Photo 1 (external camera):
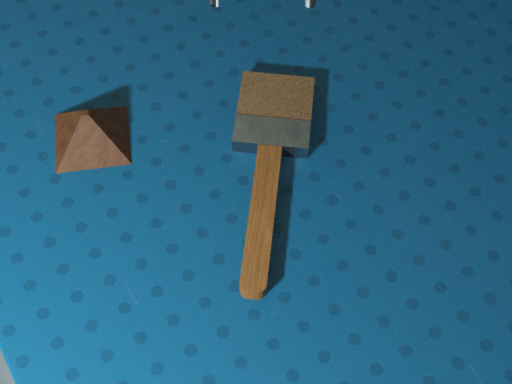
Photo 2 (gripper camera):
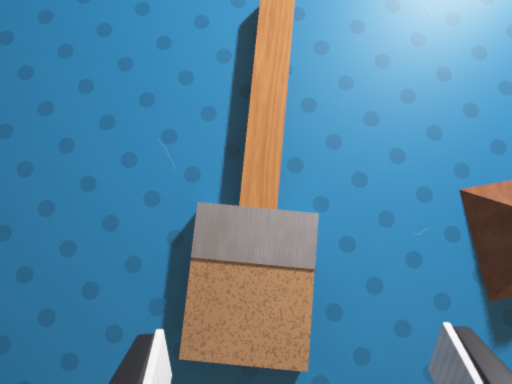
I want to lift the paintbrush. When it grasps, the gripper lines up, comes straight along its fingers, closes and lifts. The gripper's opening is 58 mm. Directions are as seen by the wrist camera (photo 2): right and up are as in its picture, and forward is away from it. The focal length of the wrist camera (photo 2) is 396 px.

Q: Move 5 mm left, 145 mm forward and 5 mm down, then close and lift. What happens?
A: A finger hits the paintbrush on the way in.

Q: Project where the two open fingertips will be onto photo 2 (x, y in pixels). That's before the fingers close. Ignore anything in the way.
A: (214, 260) and (314, 258)

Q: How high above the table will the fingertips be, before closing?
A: -36 mm

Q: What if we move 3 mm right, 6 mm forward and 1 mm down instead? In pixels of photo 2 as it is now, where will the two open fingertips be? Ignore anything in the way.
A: (185, 344) and (435, 338)

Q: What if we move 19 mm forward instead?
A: (184, 322) and (401, 317)

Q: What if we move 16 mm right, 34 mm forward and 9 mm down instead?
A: (246, 336) and (438, 331)
